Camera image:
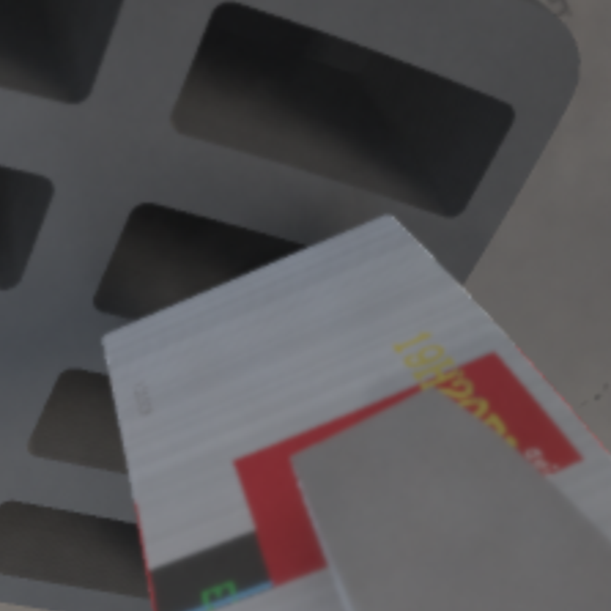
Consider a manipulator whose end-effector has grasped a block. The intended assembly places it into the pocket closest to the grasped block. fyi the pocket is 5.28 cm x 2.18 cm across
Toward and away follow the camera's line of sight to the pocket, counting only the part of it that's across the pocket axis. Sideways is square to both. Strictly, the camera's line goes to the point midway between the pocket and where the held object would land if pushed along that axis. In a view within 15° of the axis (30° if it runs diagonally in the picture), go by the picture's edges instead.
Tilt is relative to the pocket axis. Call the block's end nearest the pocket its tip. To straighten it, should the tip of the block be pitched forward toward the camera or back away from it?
The tip should be pitched forward toward the camera.
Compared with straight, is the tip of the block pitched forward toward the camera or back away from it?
The tip is pitched back away from the camera.
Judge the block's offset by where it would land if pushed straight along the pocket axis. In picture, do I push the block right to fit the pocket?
Yes
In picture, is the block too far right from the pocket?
No
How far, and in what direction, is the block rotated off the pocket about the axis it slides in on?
42 degrees counterclockwise
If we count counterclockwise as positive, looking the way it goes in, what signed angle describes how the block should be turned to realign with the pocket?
-42°
